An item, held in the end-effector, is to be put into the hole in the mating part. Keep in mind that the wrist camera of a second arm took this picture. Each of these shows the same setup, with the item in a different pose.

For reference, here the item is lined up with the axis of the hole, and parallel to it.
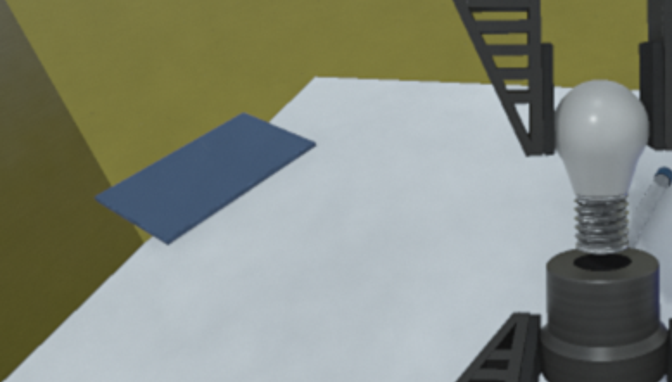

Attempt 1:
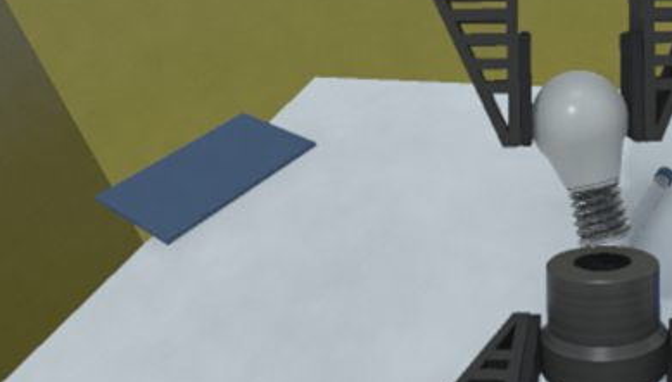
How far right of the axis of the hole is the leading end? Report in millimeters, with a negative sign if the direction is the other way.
0.6
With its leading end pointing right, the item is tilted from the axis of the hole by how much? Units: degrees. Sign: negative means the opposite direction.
12
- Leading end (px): (605, 238)
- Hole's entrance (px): (602, 261)

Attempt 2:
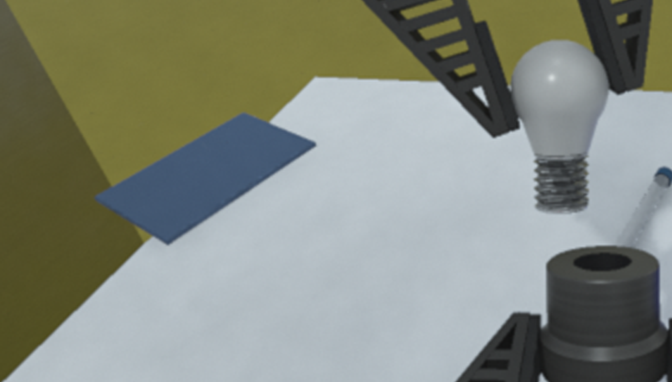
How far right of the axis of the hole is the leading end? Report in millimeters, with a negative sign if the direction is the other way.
-8.5
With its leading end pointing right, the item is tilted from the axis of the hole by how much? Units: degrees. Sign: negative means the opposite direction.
0
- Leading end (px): (561, 207)
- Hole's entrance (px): (602, 261)

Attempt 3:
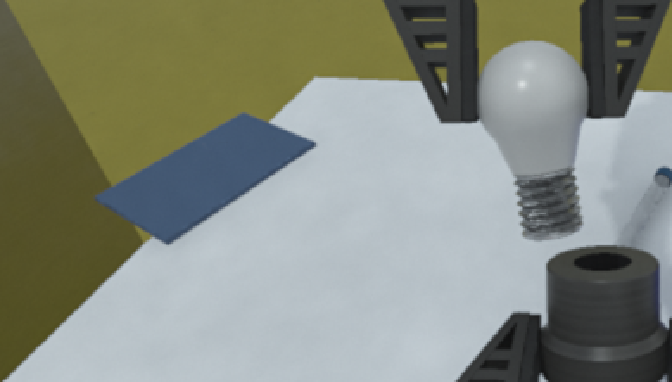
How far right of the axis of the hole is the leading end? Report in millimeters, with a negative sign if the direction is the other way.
-9.7
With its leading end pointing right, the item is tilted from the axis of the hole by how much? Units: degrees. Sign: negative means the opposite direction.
8
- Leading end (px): (553, 230)
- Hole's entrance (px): (602, 261)

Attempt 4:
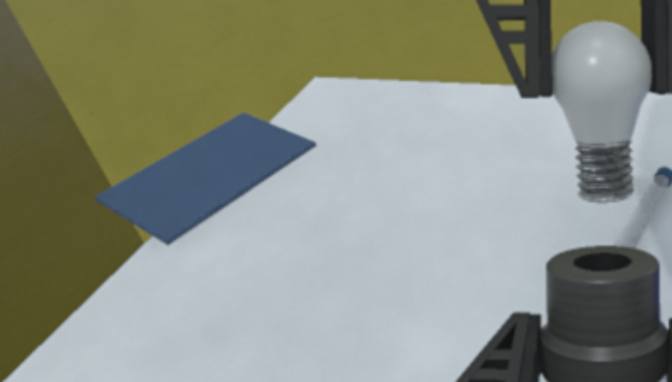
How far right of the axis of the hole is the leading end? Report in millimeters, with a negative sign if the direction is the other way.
1.0
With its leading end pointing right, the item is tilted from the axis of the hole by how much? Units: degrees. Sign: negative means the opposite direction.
2
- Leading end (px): (606, 194)
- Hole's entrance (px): (602, 261)

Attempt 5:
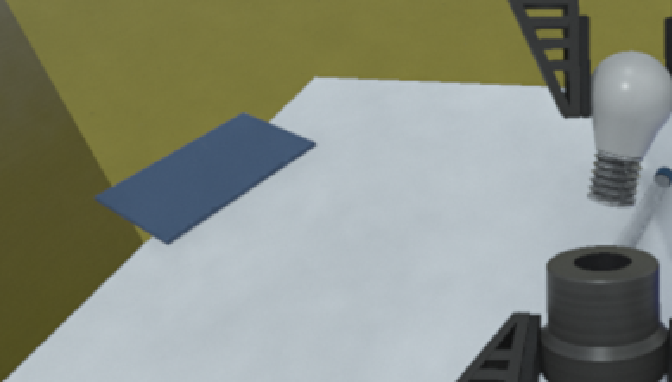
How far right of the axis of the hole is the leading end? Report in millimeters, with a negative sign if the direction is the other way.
2.1
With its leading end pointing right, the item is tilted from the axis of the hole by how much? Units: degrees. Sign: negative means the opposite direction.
-12
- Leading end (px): (610, 201)
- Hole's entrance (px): (602, 261)

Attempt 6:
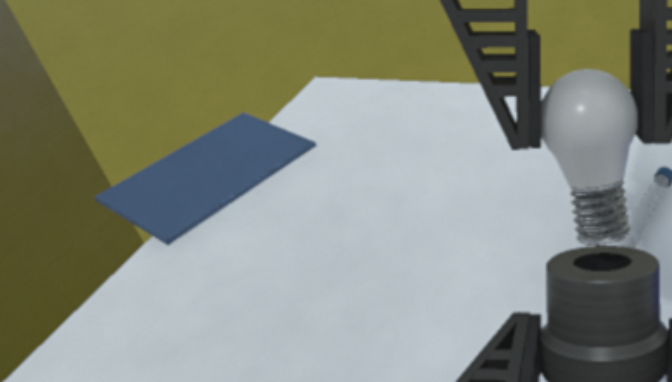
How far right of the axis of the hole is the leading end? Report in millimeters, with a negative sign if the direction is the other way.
0.4
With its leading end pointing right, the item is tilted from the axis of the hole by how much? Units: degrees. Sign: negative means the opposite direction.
7
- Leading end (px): (603, 236)
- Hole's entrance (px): (602, 261)

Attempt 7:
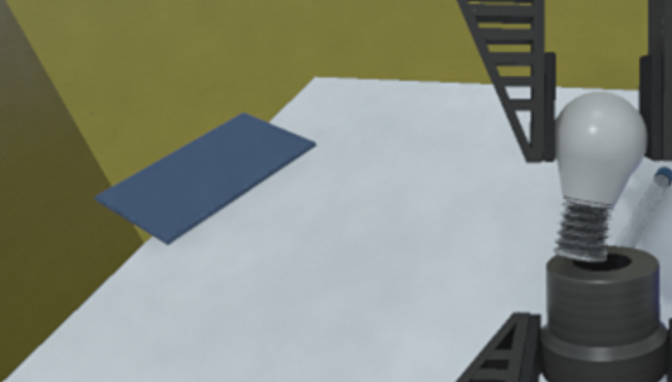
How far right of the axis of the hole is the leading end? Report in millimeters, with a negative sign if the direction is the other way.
-4.9
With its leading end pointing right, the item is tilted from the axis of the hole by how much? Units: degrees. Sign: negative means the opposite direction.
-11
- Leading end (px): (579, 256)
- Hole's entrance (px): (602, 261)
